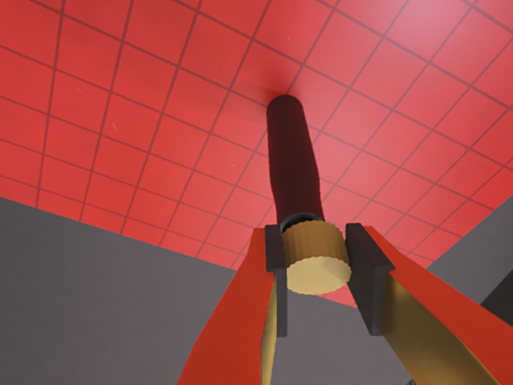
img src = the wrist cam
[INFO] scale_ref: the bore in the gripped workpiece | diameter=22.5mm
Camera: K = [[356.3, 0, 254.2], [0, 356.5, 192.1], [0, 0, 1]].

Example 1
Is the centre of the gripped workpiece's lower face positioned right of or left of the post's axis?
right

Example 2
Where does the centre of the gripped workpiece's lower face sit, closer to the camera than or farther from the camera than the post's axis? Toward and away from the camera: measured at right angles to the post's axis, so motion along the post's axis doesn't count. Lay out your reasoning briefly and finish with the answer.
Leading end at [311, 241], post at [302, 232]
Gap along the axis ≈ 11.0 mm
Pushed straight on, it lands at [307, 223]
Its miss has a component of 8.0 px closer to the camera
Scale that way ≈ 1.66 px/mm
Offset = 8.0 / 1.66 = 4.8 mm
Answer: closer

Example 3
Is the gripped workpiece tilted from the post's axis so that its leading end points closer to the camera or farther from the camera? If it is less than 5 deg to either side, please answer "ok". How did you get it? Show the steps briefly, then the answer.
Leading end at [311, 241]
10 mm back along its center line: [314, 261]
If it were straight, that would be at [314, 260]
The difference has a component of 2.0 px farther from the camera
At about 1.72 px/mm, that's 2.0 / 1.72 = 1.2 mm
Its rear end leans asin(1.2 / 10) = 7° that way, so its leading end points closer to the camera
Answer: closer

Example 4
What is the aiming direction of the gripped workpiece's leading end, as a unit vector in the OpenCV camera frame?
[-0.01, -0.70, 0.71]
